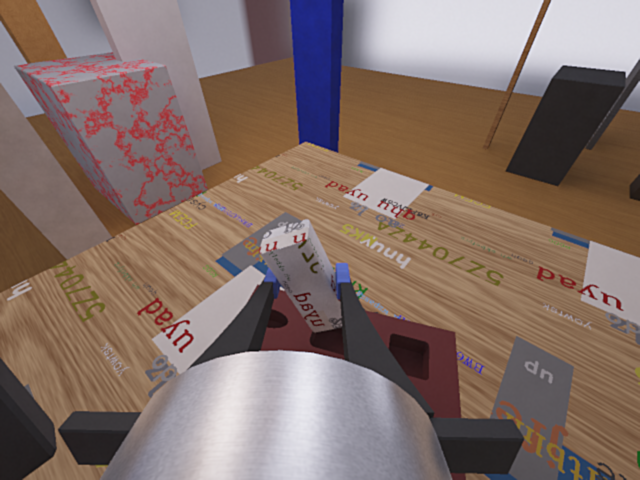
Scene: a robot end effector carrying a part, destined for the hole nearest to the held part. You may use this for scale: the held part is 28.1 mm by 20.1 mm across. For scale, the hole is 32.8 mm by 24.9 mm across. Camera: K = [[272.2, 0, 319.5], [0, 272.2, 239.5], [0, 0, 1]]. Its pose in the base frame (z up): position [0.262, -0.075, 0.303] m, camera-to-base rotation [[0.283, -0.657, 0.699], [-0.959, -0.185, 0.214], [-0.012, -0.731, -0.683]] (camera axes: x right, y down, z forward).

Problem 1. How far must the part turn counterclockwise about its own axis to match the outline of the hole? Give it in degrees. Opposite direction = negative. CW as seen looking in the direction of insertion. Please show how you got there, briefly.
Across its tip, its midline runs from (312, 320) to (351, 312)
Matched to the hole, that would run from (313, 315) to (350, 317)
So it's rolled about 15° counterclockwise
So: -15
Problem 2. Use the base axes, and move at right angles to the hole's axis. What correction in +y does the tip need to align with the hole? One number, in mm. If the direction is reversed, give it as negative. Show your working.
Move right ≈ 2.3 mm, along [0.21, -0.98, 0.00]
Move away from the camera ≈ -2.4 mm, along [0.98, 0.21, 0.00]
y: 2.3 × -0.98 + -2.4 × 0.21 = -2.8 mm
So: -2.8
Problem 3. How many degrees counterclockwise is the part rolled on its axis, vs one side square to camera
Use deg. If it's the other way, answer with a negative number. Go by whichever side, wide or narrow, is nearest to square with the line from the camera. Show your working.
Across its tip, its midline runs from (312, 320) to (351, 312)
Square to the camera, that would run from (313, 327) to (348, 305)
So it's rolled about 25° clockwise
So: -25
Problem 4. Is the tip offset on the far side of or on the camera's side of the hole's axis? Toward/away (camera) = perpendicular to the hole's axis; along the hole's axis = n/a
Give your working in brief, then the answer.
Tip at (331, 316), hole at (334, 335)
Gap along the axis ≈ 21.4 mm
Pushed straight in, it lands at (330, 332)
Its miss has a component of 3.1 px away from the camera
Scale that way ≈ 1.27 px/mm
Offset = 3.1 / 1.27 = 2.4 mm
So: far side
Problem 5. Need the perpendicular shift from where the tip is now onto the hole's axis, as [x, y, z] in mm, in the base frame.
[-1.9, -2.8, 0.0]
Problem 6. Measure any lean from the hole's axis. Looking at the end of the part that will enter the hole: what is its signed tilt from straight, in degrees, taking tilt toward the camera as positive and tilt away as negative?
4°
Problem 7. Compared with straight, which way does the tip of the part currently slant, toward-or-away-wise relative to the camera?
Toward the camera
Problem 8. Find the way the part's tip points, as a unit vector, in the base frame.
[0.01, -0.37, -0.93]
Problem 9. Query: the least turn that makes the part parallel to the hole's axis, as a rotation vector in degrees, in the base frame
[22, 0, 0]
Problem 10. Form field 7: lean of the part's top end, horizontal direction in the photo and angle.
Left, 21°
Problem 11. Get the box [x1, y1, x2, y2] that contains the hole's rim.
[307, 315, 359, 357]
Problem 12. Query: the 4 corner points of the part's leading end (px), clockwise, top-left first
(313, 308), (350, 300), (351, 325), (311, 333)
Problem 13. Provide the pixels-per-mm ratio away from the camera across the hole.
1.3
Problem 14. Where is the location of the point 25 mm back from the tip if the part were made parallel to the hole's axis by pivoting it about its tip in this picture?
(332, 295)
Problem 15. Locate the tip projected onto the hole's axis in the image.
(334, 319)
